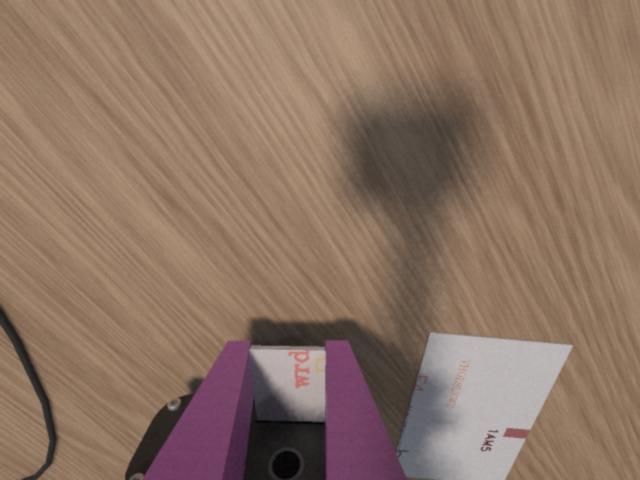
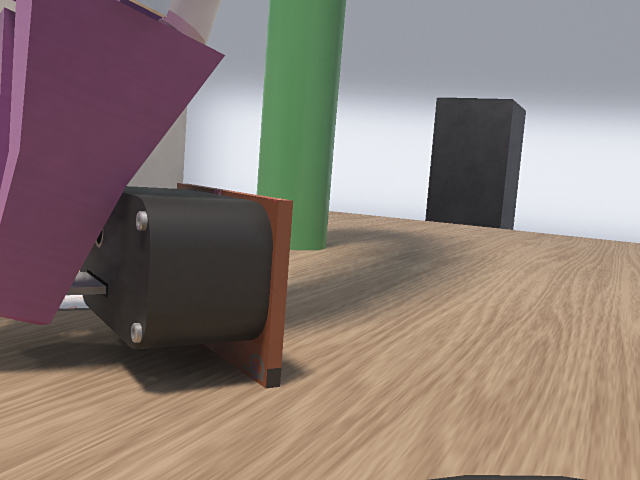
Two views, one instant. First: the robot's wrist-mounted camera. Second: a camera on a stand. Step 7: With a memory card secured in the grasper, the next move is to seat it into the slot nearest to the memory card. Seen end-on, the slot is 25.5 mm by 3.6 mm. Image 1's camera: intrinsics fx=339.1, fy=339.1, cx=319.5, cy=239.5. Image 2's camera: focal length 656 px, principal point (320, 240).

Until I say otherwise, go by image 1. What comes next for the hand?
It's lined up and straight, so push it straight in.
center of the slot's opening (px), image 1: (291, 418)
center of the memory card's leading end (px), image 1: (291, 418)
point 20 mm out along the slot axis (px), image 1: (290, 376)
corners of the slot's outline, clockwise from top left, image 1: (257, 413), (327, 415), (327, 424), (255, 421)
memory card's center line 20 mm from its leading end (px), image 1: (288, 376)
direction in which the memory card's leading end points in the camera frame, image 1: [0.00, 0.91, 0.41]
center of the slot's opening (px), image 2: (96, 282)
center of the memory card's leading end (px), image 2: (96, 282)
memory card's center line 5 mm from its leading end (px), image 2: (78, 282)
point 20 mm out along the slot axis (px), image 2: (23, 284)
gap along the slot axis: 0.3 mm
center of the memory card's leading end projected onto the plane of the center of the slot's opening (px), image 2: (97, 282)
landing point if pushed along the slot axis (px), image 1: (291, 419)
